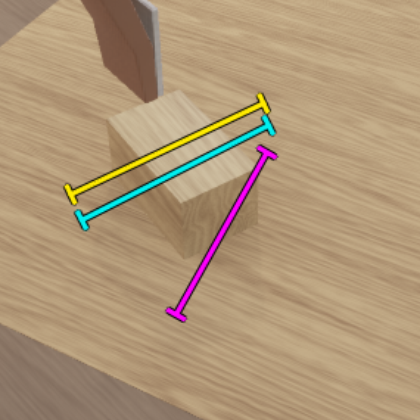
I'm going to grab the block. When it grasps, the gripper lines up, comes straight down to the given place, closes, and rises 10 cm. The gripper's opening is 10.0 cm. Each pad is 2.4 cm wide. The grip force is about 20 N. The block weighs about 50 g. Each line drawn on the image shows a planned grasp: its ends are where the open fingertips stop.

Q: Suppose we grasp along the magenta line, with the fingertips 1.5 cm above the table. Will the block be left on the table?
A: Yes.
